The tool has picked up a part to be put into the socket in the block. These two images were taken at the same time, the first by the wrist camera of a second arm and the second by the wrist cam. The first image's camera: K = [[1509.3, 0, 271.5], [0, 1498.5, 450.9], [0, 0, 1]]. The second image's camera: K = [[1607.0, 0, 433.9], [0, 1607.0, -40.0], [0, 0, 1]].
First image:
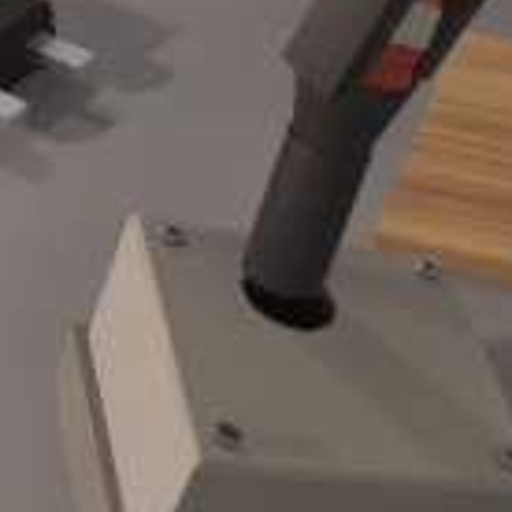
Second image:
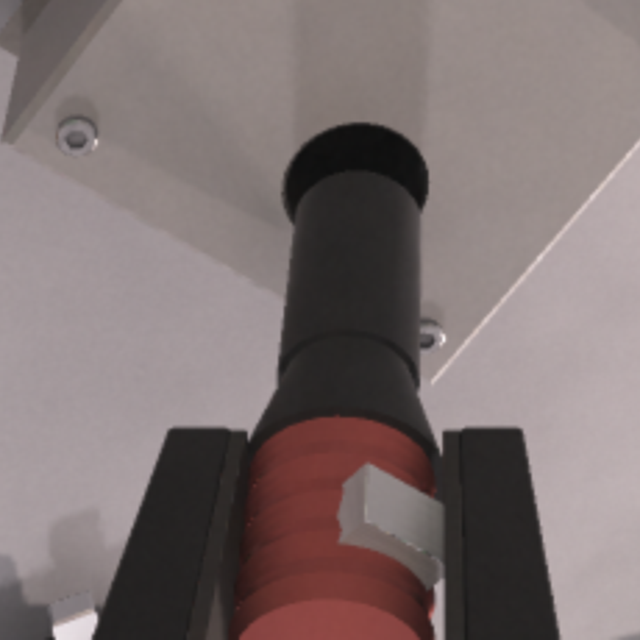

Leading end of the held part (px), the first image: (281, 277)
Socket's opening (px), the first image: (289, 296)
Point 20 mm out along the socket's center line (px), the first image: (336, 194)
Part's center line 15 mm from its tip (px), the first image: (312, 190)
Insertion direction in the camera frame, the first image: [-0.34, 0.68, 0.66]
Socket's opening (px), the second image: (355, 188)
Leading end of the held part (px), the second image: (358, 218)
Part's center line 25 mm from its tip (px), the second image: (347, 395)
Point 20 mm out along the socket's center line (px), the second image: (377, 295)
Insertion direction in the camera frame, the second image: [-0.15, -0.37, 0.92]
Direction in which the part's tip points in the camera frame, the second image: [0.00, -0.51, 0.86]
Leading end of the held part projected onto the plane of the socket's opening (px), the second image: (356, 209)
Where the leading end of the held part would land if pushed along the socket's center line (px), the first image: (277, 286)
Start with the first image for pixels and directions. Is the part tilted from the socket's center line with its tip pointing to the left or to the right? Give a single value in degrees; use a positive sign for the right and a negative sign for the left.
4
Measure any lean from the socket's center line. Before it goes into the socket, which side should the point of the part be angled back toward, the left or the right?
It should be angled back toward the left.
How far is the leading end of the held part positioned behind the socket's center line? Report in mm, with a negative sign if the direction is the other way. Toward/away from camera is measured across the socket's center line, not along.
1.0
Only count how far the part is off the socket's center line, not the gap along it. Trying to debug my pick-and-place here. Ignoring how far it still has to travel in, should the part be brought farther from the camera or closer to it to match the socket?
Closer
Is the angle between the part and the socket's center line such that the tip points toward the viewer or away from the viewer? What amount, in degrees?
11° toward
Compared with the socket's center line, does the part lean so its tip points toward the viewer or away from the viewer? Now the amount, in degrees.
11° toward
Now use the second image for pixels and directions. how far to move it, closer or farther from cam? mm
closer, 2.6 mm
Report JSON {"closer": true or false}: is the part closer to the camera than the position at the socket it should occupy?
{"closer": false}
